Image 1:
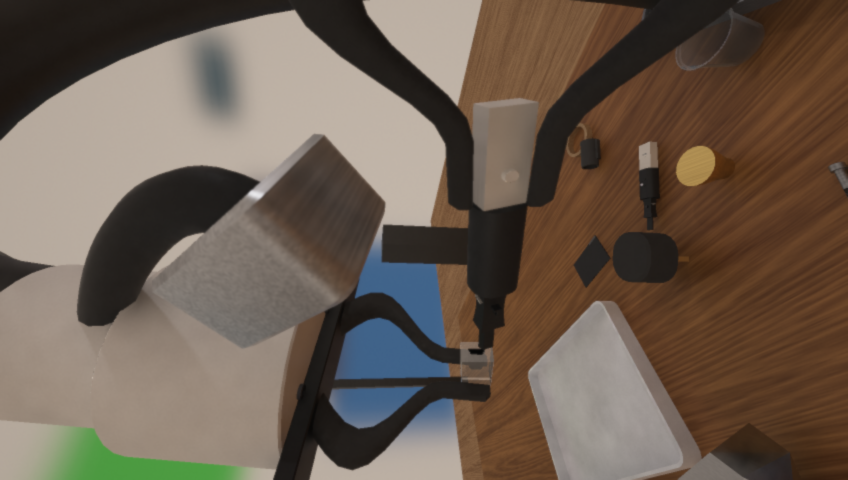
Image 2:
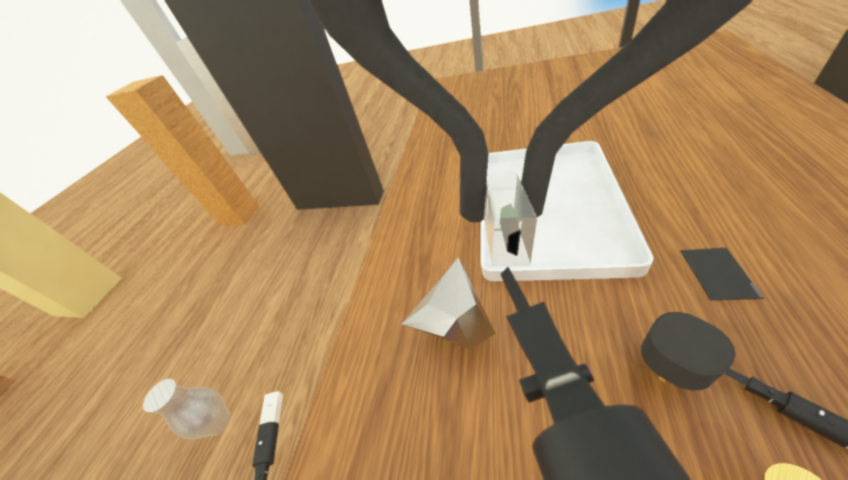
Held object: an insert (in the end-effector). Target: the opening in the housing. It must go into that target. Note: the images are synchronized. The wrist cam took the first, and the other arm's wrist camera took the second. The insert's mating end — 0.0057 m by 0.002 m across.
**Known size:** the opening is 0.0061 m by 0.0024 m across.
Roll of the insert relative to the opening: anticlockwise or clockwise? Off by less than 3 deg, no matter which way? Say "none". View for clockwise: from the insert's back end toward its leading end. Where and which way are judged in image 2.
anticlockwise
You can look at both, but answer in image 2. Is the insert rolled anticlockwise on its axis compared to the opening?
yes
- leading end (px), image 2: (507, 278)
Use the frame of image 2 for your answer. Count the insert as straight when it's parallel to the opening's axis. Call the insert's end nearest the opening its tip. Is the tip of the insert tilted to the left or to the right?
The tip is tilted to the left.
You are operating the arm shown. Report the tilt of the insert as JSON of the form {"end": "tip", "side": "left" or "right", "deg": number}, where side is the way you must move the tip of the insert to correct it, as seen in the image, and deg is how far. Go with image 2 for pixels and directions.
{"end": "tip", "side": "right", "deg": 10}
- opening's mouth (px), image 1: (476, 351)
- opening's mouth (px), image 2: (513, 243)
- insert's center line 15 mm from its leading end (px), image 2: (542, 345)
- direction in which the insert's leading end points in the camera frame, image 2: [-0.11, -0.55, 0.83]
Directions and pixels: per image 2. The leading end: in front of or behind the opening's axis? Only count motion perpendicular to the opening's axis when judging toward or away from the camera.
behind
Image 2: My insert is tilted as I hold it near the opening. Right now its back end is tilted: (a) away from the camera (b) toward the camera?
a
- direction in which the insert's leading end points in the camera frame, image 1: [0.06, 0.86, 0.51]
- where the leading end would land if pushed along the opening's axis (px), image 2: (502, 256)
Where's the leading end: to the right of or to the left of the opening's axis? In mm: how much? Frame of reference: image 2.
2.6 mm left
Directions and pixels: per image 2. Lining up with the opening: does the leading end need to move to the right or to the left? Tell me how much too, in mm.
2.6 mm right
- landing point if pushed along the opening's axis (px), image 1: (485, 356)
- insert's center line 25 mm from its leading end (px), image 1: (491, 290)
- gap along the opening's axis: 6.8 mm
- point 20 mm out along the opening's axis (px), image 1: (478, 320)
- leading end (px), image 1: (486, 346)
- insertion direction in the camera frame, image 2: [0.09, -0.55, 0.83]
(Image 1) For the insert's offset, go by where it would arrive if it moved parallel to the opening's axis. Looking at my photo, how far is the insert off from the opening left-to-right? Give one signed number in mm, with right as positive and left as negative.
+3.4 mm
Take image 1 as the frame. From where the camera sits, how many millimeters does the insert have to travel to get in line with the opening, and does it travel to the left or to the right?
3.4 mm, to the left
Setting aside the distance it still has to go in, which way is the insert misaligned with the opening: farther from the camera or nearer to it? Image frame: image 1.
Nearer
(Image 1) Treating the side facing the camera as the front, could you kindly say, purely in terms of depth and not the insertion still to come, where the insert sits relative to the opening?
In front of it
